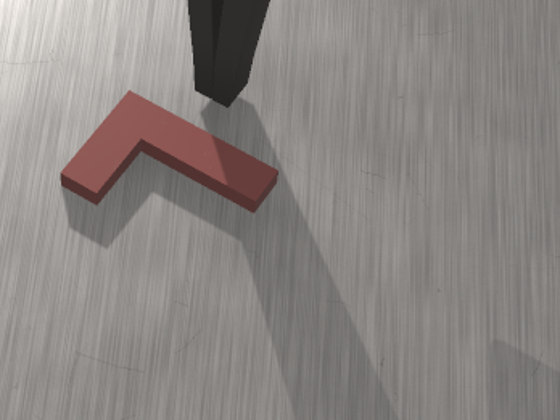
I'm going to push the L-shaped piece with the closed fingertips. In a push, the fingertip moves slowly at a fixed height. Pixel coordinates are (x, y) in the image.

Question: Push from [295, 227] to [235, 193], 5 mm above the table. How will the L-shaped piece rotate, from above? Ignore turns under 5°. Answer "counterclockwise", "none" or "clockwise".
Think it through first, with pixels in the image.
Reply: In the image, it goes mostly left.
The center of mass is at [163, 154].
The push's line passes through the center of mass.
Pushing left, through the center of mass, slides it with almost no turn.
Answer: none
